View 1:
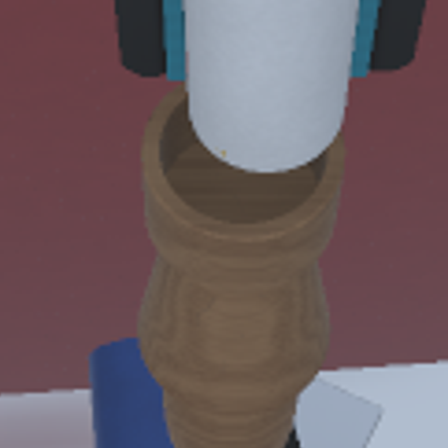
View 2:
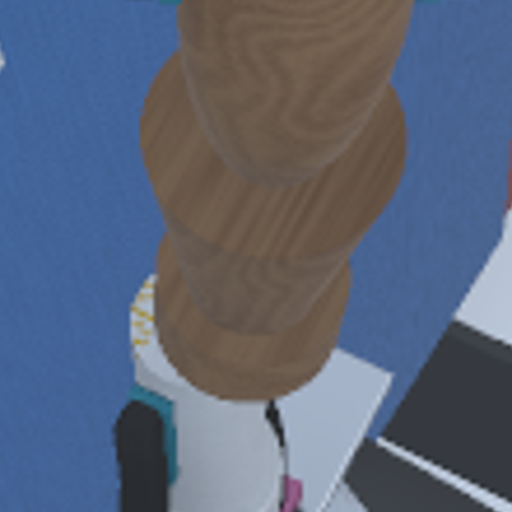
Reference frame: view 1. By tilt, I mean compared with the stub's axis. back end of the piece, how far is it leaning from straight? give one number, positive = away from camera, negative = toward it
-3°
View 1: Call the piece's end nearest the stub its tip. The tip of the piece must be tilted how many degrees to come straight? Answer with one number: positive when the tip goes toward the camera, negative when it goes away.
+3°
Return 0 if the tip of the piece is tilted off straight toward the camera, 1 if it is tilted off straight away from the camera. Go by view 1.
1
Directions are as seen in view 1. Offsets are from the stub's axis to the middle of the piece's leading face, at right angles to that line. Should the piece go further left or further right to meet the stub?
right
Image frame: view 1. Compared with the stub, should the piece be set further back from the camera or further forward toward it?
Further back
